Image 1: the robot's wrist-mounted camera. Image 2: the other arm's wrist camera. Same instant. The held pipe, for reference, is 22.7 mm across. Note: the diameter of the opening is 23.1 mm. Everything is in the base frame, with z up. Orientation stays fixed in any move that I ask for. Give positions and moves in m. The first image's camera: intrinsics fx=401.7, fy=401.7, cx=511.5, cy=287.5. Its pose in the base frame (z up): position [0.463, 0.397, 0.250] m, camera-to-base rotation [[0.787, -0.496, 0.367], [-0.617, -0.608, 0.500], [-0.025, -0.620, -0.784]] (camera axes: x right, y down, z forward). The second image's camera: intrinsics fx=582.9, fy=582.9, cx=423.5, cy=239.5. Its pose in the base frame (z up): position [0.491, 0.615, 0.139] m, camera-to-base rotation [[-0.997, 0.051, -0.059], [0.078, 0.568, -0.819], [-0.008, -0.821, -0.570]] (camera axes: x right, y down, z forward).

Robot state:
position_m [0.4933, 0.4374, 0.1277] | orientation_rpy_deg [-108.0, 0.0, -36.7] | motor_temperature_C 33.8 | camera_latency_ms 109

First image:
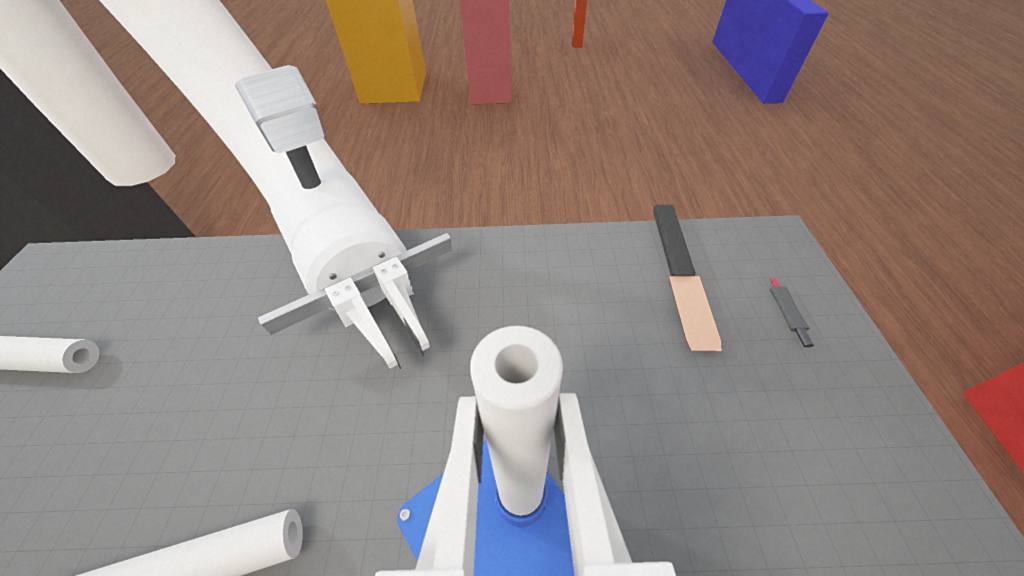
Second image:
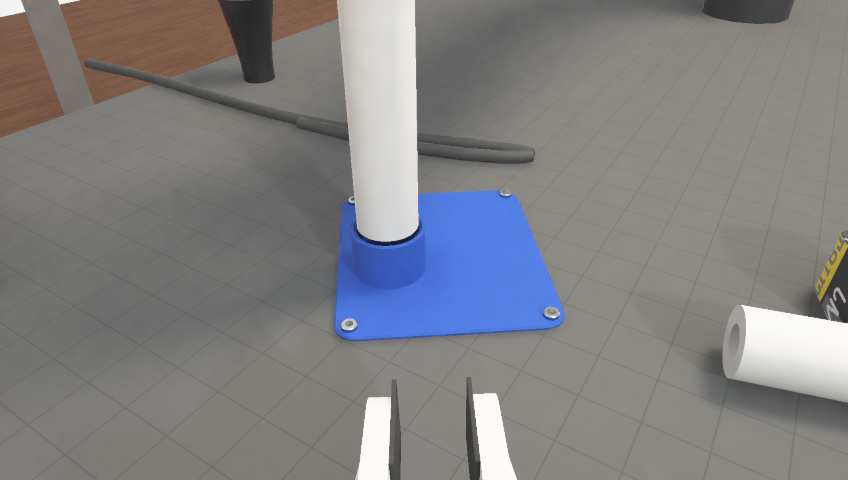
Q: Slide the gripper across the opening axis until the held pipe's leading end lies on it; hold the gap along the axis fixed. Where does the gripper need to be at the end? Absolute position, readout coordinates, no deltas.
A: [0.4933, 0.4374, 0.1277]
